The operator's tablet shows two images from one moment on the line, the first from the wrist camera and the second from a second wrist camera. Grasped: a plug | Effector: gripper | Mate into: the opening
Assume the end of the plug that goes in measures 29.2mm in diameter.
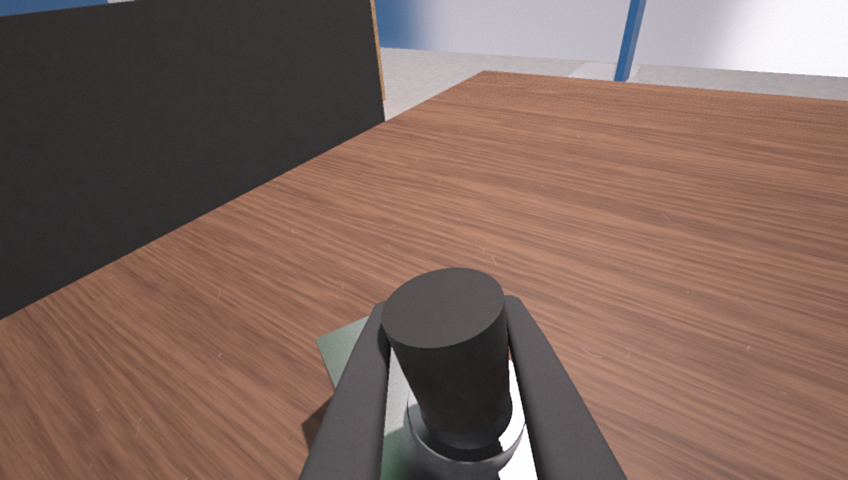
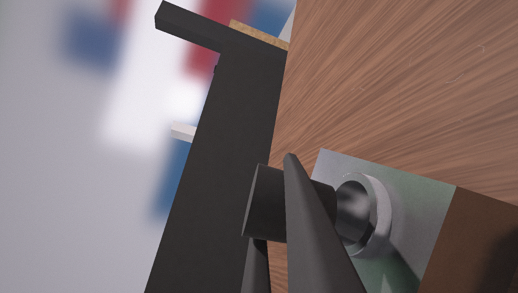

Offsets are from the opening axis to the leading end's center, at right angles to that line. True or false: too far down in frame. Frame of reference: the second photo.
True

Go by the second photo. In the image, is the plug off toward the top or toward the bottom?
Bottom

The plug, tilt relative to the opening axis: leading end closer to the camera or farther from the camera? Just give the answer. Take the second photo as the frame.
closer

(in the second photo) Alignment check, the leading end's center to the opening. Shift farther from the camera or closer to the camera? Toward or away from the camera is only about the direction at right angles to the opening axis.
farther

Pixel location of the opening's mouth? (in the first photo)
(465, 401)

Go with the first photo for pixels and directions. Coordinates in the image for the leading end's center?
(464, 392)

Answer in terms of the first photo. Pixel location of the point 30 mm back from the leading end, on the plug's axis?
(443, 311)

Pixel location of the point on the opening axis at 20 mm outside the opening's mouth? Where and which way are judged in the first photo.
(465, 362)

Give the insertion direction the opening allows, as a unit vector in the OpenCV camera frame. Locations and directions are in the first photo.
[0.06, 0.81, 0.59]

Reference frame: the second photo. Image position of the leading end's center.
(324, 215)

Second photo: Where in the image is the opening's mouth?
(346, 211)

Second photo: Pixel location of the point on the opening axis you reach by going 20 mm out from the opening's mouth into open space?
(308, 201)

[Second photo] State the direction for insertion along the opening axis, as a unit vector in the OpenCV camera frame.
[0.93, 0.28, 0.23]

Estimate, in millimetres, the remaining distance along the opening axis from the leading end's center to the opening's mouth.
12.8 mm

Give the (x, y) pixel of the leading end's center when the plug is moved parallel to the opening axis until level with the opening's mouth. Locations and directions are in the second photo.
(349, 221)

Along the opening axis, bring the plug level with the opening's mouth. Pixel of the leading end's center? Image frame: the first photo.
(464, 416)

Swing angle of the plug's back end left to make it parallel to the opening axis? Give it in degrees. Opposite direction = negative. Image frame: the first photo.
-10

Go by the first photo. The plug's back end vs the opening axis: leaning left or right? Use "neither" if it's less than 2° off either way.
left
